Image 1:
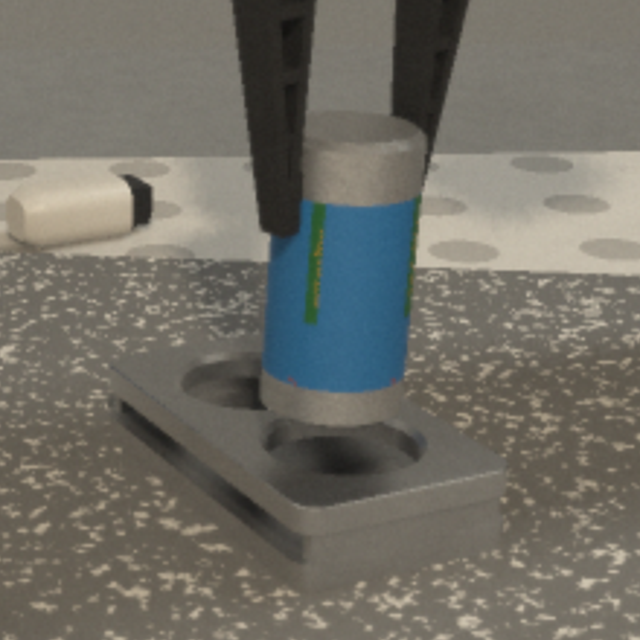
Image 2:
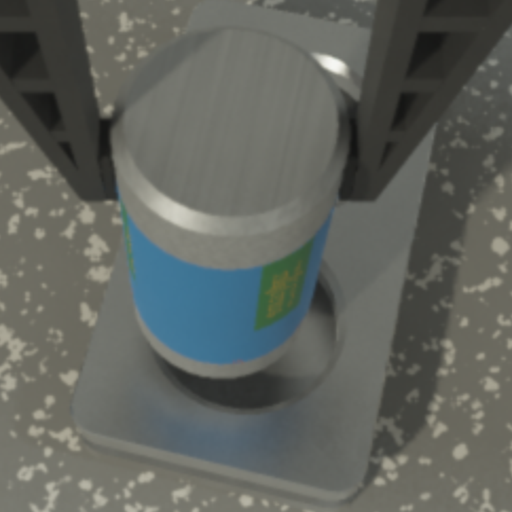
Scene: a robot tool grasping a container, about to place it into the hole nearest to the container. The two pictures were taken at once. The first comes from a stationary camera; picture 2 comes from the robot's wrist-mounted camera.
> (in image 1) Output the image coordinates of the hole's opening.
[342, 440]

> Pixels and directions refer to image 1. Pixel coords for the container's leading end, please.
[329, 406]

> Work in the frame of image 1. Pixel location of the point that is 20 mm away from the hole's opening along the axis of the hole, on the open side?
[347, 367]

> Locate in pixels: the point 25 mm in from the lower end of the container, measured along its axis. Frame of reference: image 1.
[337, 311]

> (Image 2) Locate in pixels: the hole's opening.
[246, 316]

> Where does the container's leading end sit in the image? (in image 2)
[221, 297]

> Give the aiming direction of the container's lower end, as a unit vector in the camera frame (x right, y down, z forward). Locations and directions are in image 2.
[-0.03, 0.40, 0.92]

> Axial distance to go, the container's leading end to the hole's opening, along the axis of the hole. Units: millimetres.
10.6 mm

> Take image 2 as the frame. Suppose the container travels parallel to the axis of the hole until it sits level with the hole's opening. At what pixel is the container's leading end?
[221, 315]

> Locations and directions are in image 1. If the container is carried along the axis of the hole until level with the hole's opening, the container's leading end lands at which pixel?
[327, 445]

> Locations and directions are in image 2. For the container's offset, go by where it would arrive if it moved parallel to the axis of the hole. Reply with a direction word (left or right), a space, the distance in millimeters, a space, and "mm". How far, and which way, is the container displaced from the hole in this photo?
left 5.1 mm

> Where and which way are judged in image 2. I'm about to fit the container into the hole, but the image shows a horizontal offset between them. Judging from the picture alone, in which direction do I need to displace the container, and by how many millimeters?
Right, 5.1 mm.

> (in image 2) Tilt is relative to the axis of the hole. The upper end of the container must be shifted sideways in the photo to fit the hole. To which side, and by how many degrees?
Left, 2°

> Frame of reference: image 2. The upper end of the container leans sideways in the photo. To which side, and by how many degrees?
Right, 2°

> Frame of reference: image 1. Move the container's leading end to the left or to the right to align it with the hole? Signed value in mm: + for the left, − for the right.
-3.7

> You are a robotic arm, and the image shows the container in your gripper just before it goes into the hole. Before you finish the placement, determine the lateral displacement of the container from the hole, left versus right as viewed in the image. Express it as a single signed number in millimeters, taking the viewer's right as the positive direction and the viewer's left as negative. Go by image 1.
-3.7 mm
